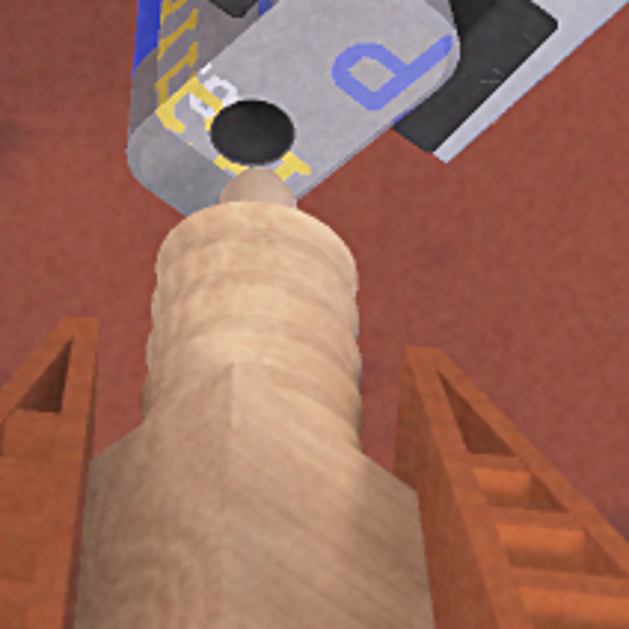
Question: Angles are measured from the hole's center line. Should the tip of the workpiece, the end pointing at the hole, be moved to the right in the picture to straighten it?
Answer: No
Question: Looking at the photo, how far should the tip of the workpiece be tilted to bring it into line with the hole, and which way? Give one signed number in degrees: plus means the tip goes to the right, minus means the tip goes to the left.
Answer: -3°
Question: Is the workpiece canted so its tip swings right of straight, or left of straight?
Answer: Right
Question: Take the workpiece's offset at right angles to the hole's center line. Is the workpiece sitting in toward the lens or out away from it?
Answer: in
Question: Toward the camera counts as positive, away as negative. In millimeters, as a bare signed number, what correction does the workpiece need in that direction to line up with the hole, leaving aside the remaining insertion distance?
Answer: -3.2
